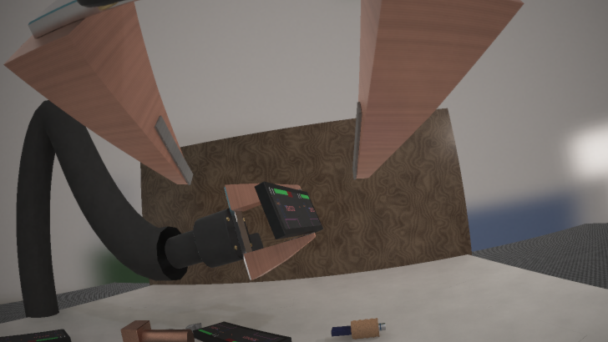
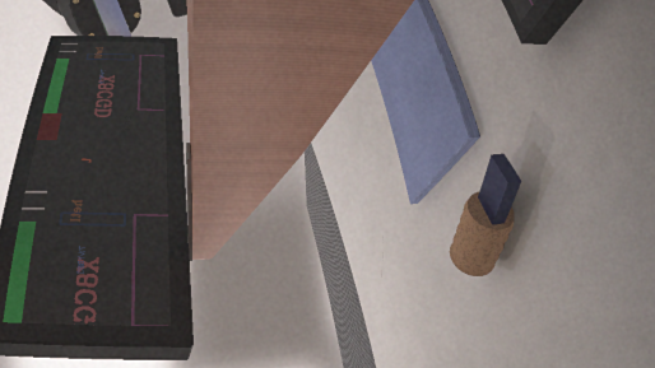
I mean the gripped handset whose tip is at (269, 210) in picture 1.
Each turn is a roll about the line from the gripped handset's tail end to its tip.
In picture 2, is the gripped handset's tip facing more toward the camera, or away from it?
Away
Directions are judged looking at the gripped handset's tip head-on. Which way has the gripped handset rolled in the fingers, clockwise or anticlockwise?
Anticlockwise
